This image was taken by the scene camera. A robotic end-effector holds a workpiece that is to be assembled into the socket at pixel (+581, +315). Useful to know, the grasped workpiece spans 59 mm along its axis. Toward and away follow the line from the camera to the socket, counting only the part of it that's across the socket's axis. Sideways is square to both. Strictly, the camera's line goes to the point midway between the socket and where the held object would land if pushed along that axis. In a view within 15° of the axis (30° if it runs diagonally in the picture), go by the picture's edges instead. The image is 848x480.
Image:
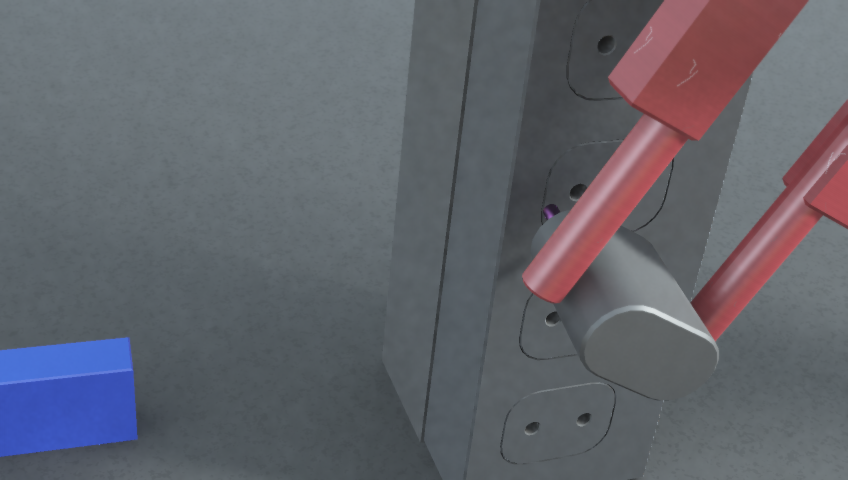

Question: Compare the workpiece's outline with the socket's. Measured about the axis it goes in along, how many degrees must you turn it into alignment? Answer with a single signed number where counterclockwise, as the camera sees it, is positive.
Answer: +29 degrees
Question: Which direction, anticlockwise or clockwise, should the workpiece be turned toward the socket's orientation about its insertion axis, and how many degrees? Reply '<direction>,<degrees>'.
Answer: anticlockwise,29
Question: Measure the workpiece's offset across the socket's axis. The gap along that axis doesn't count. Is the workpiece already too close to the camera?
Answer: Yes
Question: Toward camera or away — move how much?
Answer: 39.9 mm away from the camera.
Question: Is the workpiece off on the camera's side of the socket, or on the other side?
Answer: the camera's side
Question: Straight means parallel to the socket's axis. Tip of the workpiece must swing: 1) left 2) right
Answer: 1
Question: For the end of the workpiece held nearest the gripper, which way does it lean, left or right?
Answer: left
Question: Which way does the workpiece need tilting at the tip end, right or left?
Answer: Left
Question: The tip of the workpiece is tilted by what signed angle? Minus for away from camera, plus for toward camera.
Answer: -4°
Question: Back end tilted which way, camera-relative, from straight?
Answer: Toward the camera.
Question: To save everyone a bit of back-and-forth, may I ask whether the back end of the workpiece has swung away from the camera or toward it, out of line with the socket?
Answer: Toward
